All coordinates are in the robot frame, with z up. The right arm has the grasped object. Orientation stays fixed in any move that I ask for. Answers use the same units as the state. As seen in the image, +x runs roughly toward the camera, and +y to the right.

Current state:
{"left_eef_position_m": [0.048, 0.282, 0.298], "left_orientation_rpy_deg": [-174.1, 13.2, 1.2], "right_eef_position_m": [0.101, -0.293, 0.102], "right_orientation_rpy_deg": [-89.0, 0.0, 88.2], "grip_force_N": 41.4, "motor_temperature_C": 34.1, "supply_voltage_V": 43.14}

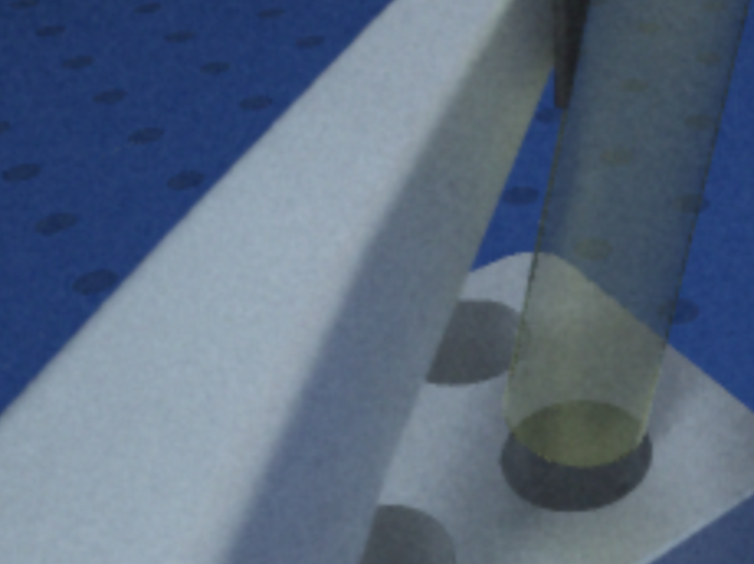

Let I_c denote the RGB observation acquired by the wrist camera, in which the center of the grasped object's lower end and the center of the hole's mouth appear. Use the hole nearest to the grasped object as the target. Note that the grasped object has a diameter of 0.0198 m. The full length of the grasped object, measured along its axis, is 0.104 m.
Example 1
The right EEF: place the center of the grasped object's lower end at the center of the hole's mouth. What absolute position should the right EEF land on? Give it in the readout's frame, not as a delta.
[0.101, -0.293, 0.096]

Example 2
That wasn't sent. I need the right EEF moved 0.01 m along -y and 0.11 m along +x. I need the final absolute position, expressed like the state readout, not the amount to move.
[0.211, -0.303, 0.102]
